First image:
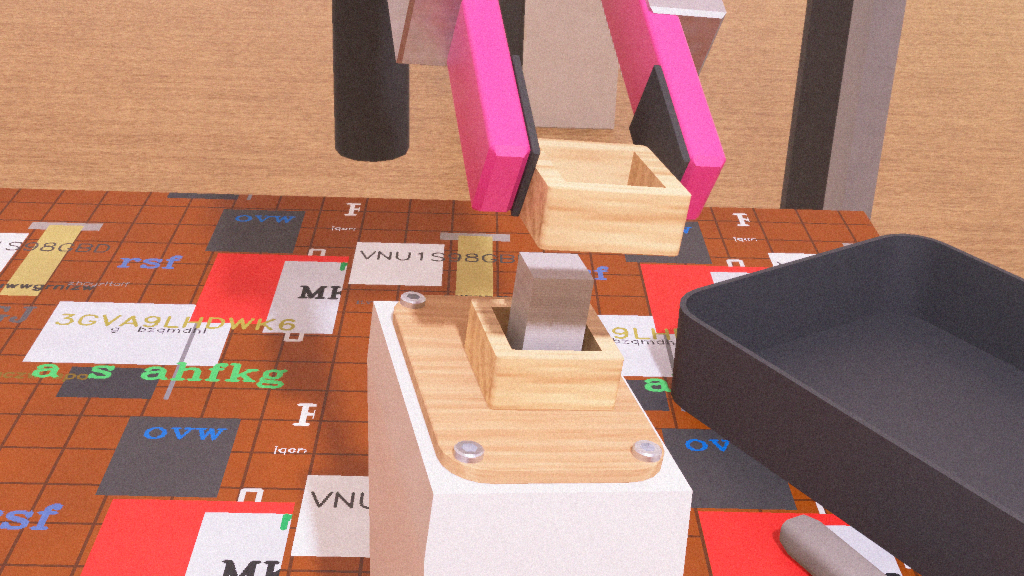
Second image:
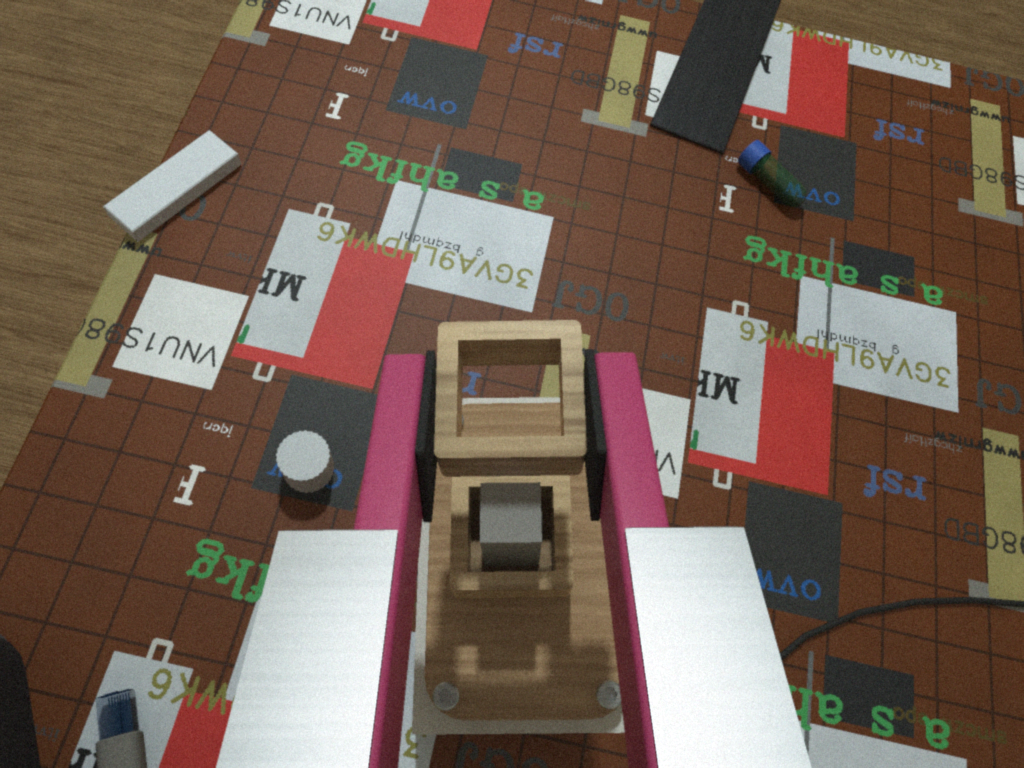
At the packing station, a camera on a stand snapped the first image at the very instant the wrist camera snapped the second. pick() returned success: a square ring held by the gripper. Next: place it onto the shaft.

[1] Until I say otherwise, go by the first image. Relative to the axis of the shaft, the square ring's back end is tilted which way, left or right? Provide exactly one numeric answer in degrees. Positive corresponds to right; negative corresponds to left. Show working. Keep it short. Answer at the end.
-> Leading end at (589, 224)
10 mm back along its center line: (598, 179)
If it were straight, that would be at (597, 179)
The difference has a component of 0.5 px right
At about 4.87 px/mm, that's 0.5 / 4.87 = 0.1 mm
Its back end leans asin(0.1 / 10) = 1° that way, so its leading end points left
Final answer: 1
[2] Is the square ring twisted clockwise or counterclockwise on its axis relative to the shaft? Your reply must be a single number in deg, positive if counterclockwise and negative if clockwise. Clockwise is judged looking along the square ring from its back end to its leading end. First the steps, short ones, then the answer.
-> Across its leading end, its midline runs from (521, 221) to (656, 228)
Matched to the shaft, that would run from (521, 221) to (656, 228)
So it's rolled about 0°
Final answer: 0
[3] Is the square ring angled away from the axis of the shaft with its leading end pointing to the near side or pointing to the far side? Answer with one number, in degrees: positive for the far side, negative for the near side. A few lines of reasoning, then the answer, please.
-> Leading end at (589, 224)
10 mm back along its center line: (598, 179)
If it were straight, that would be at (597, 179)
The difference has a component of 0.1 px to the far side
At about 1.62 px/mm, that's 0.1 / 1.62 = 0.1 mm
Its back end leans asin(0.1 / 10) = 1° that way, so its leading end points to the near side
Final answer: -1
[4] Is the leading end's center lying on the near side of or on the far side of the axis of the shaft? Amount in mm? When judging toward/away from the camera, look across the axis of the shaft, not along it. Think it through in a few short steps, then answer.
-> The first image: leading end at (589, 224), shaft at (556, 265)
The second image: leading end at (511, 410), shaft at (510, 512)
Let g be the gap along the axis, d the offset away from the first image's camera, and s the offset to the right in the first image
s ≈ 5.6 mm
In the first image it looks 9.6 mm out along the axis: 0.92 g + 0.39 d = 9.6
In the second image it looks 21.8 mm out along the axis: 0.24 g - 0.91 d + 0.34 s = 21.8
Solving: g = 17.7 mm, d = -17.2 mm
Final answer: 17.2 mm to the near side
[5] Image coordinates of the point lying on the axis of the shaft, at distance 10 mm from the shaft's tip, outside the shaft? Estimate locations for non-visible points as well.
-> (563, 225)
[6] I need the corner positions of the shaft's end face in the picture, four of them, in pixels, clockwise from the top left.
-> (519, 251), (577, 254), (594, 279), (534, 278)
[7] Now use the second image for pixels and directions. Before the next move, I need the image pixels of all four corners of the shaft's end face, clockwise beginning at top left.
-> (480, 482), (540, 482), (541, 542), (480, 542)
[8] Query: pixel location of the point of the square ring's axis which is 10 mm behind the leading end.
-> (510, 392)
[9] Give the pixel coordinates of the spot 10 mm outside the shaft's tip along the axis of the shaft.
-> (510, 500)
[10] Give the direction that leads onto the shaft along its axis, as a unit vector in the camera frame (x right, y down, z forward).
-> [0.01, 0.39, 0.92]
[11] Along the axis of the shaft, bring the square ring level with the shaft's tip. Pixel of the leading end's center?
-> (511, 437)
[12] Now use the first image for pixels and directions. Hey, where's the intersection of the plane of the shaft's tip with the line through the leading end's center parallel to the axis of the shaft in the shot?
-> (576, 301)
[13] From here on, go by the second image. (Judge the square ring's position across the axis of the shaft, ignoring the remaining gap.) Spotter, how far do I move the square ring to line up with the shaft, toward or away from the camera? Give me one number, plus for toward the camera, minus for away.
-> +18.0 mm
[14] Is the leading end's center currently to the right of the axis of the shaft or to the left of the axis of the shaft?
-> right
